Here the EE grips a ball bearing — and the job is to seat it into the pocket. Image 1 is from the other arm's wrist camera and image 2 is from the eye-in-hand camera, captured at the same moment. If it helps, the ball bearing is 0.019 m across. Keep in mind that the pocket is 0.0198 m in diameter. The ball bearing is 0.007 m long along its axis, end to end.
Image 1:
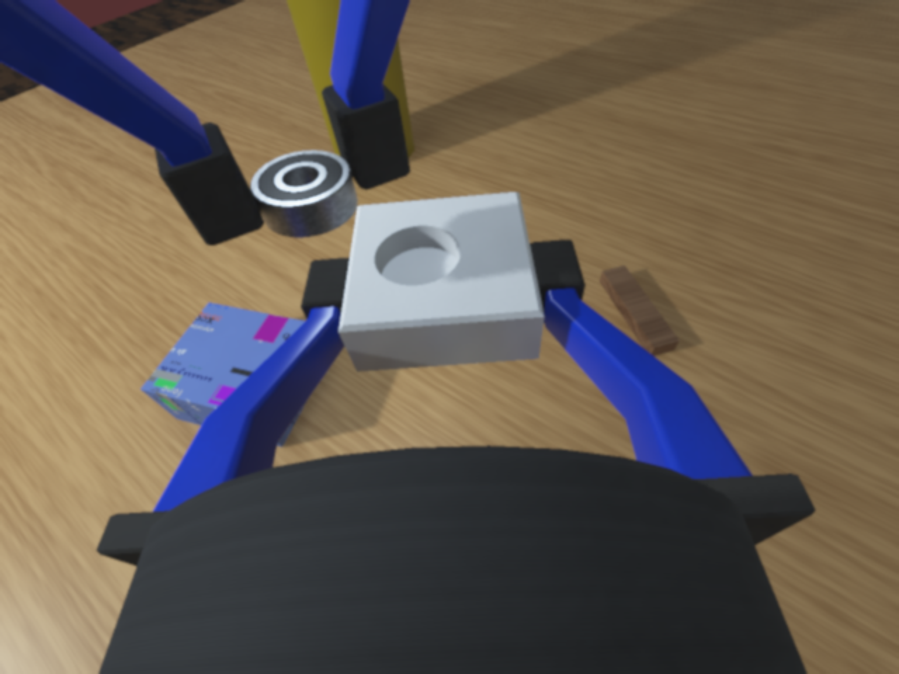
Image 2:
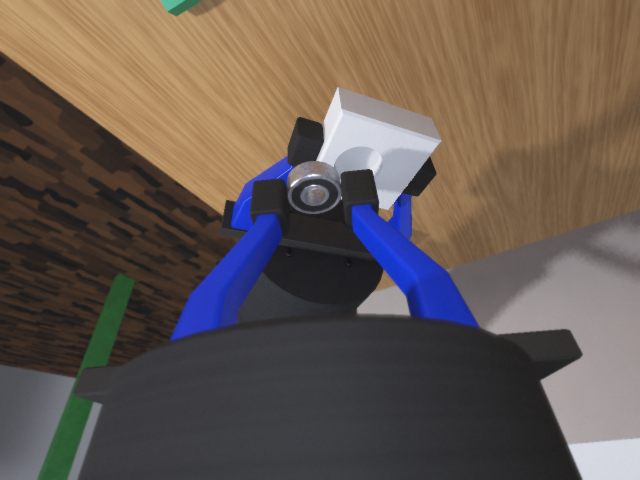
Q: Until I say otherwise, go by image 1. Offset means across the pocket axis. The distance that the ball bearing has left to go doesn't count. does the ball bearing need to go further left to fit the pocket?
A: no

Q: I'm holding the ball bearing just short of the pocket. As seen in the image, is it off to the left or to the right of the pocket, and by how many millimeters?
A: To the left, 18.9 mm

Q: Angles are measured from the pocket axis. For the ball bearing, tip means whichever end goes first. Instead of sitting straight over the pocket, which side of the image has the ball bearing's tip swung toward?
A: Left
